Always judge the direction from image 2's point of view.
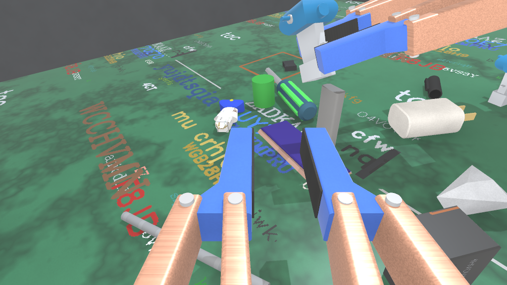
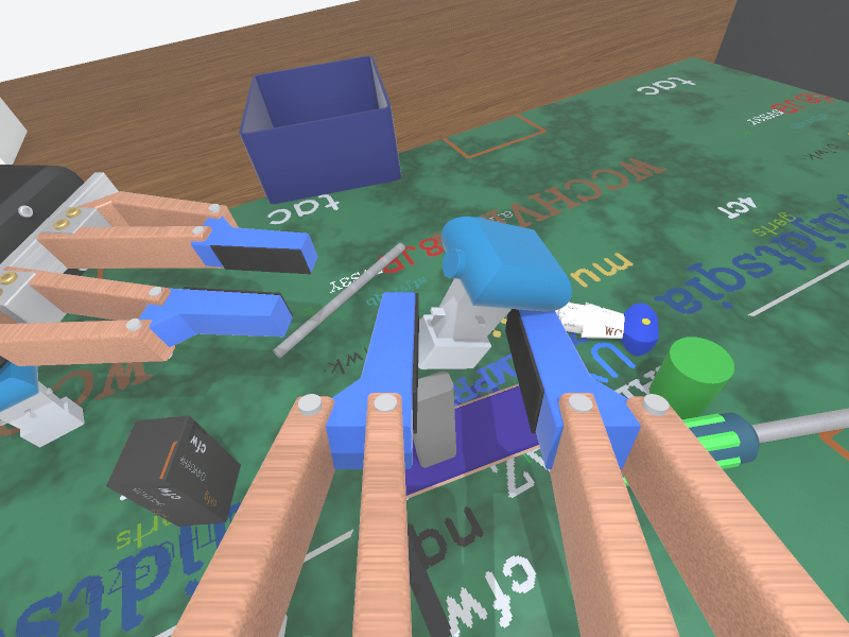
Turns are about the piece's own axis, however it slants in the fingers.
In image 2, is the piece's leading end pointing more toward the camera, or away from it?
Away
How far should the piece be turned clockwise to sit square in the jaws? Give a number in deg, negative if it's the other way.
19
